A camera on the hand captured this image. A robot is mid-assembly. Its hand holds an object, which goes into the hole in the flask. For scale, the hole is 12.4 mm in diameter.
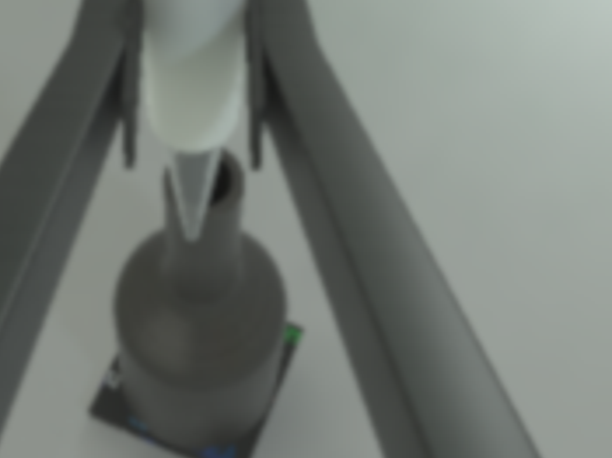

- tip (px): (191,235)
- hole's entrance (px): (204,179)
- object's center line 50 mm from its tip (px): (193,113)
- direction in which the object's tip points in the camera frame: [-0.01, 0.58, 0.82]
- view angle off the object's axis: 23 degrees
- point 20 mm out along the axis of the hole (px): (205,135)
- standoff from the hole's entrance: 11.3 mm
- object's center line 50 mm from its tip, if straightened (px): (193,113)
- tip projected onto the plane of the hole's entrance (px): (191,257)
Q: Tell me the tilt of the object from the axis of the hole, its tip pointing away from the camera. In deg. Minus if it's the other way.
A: 0
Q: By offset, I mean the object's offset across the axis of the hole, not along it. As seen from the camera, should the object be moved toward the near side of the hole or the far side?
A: far
